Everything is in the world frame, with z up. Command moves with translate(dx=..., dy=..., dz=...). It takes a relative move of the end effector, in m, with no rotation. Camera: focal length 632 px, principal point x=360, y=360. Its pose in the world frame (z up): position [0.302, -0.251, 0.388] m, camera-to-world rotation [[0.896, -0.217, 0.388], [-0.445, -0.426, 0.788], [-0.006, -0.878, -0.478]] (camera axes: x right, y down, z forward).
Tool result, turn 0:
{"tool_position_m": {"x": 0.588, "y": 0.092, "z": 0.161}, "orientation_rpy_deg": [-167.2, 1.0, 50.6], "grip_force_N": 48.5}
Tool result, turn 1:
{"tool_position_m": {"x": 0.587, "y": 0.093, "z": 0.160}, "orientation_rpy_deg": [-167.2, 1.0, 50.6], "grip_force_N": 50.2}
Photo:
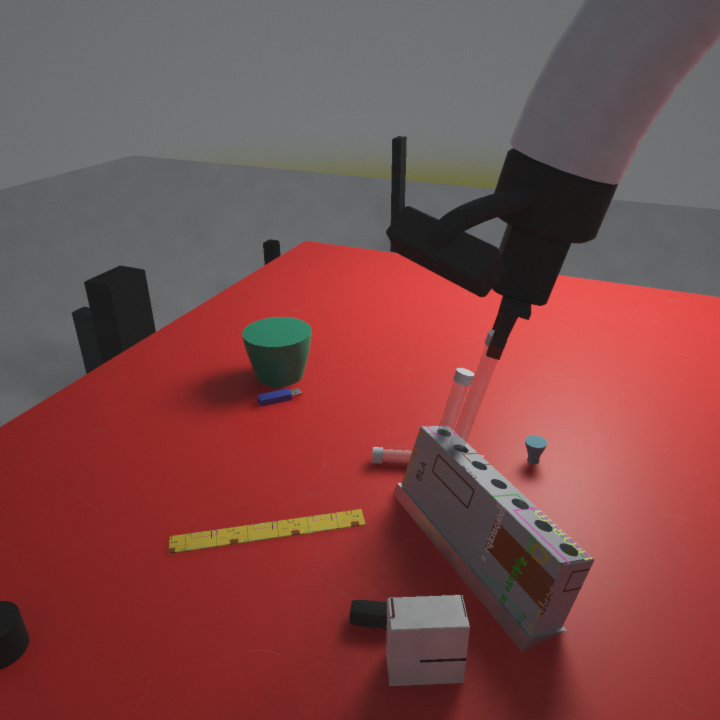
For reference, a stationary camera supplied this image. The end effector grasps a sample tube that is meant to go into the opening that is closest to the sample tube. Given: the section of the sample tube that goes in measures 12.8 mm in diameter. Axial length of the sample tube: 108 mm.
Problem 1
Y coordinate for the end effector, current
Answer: 0.093
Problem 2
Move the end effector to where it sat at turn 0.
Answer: translate(dx=0.001, dy=-0.001, dz=0.001)
